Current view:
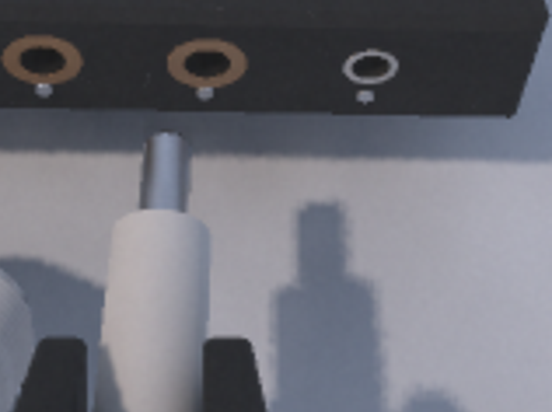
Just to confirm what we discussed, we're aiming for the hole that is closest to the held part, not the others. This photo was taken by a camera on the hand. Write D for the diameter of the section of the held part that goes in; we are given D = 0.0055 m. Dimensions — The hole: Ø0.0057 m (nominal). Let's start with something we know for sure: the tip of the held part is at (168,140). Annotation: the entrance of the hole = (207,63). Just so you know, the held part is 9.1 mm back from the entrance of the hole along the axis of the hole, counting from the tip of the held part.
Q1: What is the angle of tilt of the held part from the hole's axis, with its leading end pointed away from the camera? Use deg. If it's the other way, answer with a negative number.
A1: 1
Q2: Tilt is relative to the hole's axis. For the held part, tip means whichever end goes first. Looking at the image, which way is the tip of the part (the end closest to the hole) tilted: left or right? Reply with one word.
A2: right
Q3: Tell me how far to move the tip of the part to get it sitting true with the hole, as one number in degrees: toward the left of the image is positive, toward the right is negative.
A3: 3°
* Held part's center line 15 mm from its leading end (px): (158,274)
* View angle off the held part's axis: 58°
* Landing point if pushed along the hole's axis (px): (169,70)
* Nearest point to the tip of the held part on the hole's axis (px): (208,133)
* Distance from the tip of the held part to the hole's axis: 4.8 mm
